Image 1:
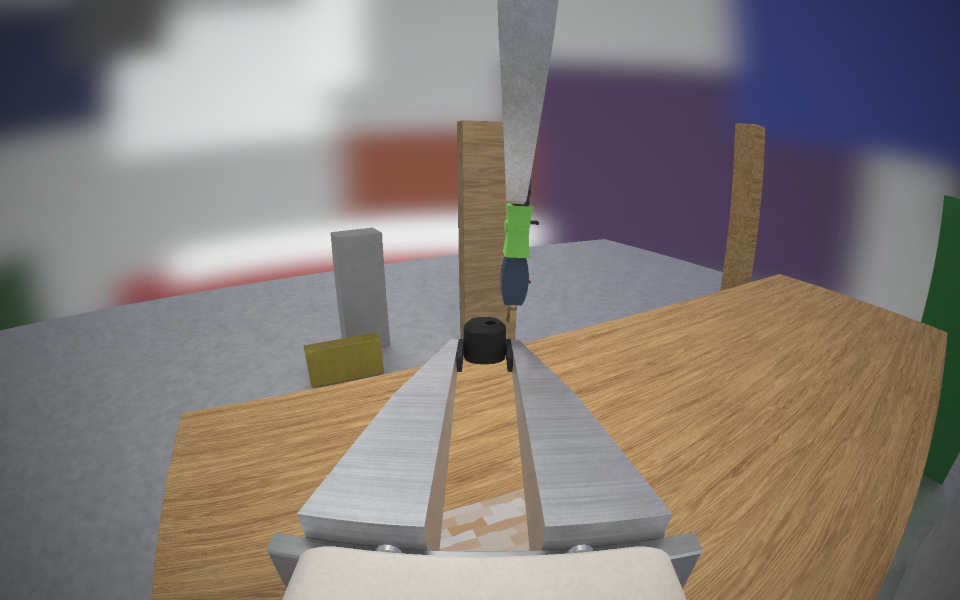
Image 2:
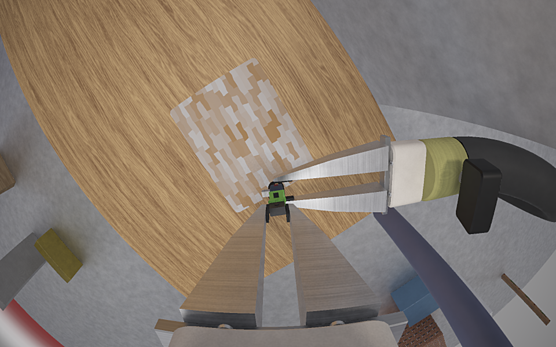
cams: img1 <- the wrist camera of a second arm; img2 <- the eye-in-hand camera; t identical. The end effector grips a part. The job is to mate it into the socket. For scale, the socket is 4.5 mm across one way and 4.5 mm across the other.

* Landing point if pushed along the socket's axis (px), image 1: [510, 322]
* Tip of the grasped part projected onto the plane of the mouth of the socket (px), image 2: [276, 184]
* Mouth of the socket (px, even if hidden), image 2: [278, 193]
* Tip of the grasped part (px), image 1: [510, 320]
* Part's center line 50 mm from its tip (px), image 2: [277, 207]

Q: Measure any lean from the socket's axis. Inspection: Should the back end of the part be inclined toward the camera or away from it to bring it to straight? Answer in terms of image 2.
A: The back end should be inclined 3.2° away from the camera.
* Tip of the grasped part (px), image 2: [276, 185]
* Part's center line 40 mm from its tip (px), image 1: [518, 223]
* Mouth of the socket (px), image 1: [490, 322]
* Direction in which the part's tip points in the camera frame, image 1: [-0.05, 0.96, 0.28]

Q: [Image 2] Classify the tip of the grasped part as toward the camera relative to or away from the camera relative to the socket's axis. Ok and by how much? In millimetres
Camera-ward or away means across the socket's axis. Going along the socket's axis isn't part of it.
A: Toward, 8.3 mm
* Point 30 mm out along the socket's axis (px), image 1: [490, 250]
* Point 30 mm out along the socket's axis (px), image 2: [279, 207]

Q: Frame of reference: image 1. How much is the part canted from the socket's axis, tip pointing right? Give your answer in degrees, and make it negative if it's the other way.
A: -3.2
